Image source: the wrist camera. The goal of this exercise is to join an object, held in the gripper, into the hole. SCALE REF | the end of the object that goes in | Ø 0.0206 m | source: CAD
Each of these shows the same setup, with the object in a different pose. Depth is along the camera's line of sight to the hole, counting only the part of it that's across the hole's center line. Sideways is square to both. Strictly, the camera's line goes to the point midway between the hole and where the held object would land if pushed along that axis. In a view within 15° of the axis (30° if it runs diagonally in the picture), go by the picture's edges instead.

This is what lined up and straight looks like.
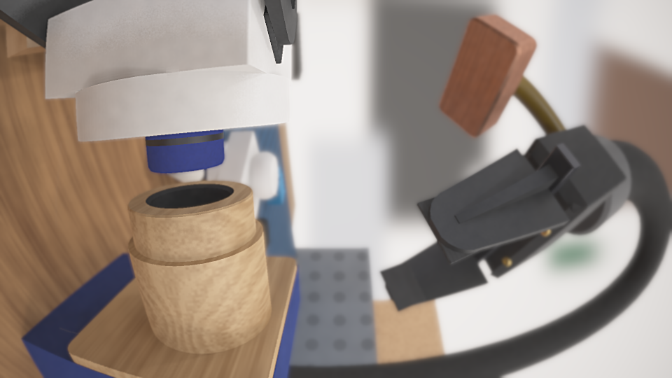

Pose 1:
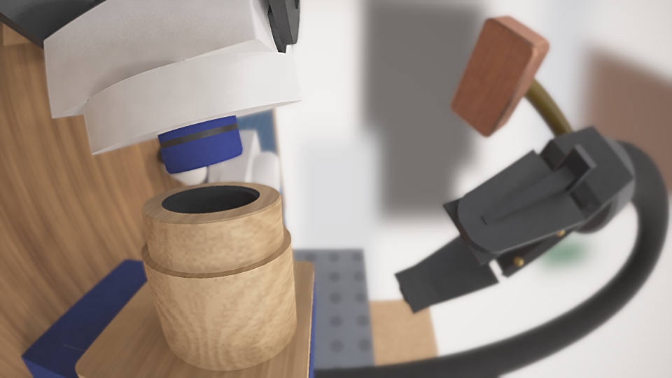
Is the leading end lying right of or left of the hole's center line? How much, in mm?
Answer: Left, 0.5 mm

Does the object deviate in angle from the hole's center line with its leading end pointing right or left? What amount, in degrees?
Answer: Right, 10°

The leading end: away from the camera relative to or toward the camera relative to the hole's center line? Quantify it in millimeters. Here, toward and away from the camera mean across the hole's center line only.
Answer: Away, 6.6 mm

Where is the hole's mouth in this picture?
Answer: (210, 197)

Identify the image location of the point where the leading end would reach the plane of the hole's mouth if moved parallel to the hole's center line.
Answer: (207, 191)

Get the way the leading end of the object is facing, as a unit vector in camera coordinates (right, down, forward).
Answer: [0.18, 0.95, 0.26]

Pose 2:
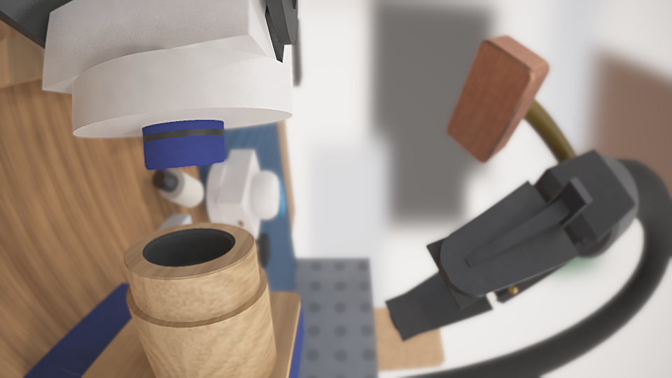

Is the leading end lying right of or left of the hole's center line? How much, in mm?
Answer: Right, 1.7 mm

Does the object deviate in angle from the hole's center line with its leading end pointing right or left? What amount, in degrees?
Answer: 0°

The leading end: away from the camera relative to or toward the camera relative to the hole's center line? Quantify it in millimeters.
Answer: Away, 3.7 mm

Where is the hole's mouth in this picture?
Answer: (188, 244)

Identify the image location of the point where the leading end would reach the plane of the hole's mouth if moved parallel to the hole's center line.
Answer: (194, 238)

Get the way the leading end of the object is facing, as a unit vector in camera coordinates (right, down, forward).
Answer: [0.05, 0.99, 0.14]

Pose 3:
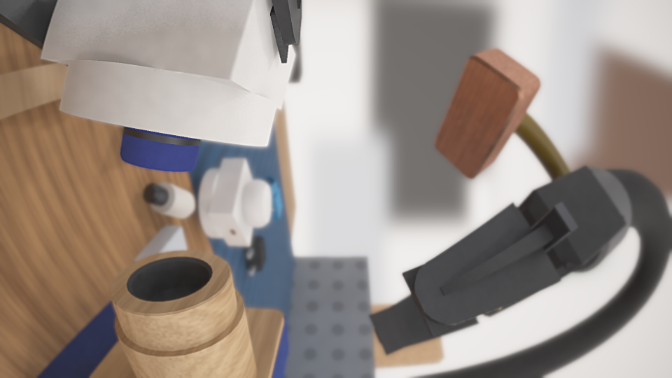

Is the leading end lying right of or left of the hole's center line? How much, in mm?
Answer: Right, 2.0 mm

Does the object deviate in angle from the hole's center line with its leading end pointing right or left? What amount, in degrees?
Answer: Left, 15°

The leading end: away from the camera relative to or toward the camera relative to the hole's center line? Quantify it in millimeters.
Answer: Away, 5.6 mm

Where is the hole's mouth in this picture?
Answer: (169, 276)

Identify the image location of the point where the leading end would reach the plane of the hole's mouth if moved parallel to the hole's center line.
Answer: (173, 266)

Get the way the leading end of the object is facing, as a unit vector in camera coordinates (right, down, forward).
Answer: [-0.24, 0.96, 0.14]

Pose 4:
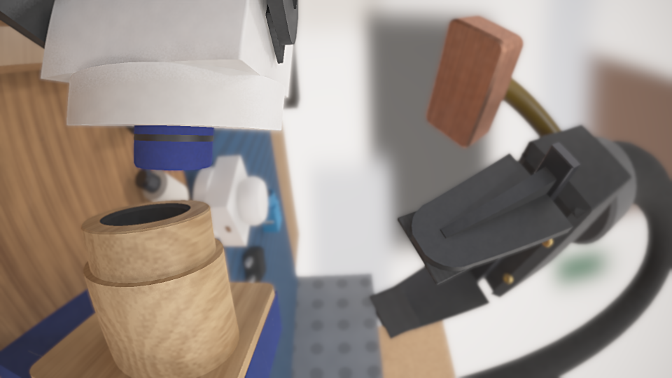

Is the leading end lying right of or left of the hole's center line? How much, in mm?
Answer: Right, 8.6 mm

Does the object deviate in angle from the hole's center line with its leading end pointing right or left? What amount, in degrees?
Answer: Left, 6°

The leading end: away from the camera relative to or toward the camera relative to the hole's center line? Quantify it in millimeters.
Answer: Away, 1.1 mm

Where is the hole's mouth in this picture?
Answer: (145, 213)

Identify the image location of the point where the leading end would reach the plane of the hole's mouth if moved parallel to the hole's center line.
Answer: (177, 207)

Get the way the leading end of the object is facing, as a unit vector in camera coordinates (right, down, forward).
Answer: [-0.08, 0.98, 0.16]

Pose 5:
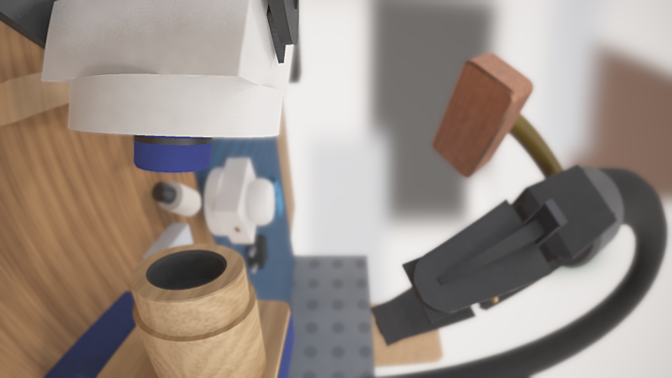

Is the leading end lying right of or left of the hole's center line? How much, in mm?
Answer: Right, 0.4 mm

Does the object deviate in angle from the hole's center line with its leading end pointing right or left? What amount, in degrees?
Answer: Left, 7°

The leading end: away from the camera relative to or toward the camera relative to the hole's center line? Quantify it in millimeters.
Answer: Away, 0.6 mm

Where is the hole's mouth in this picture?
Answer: (186, 267)

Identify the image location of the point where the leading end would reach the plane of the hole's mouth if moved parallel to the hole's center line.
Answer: (187, 266)

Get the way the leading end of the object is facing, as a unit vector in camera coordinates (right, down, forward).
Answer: [-0.12, 0.97, 0.21]
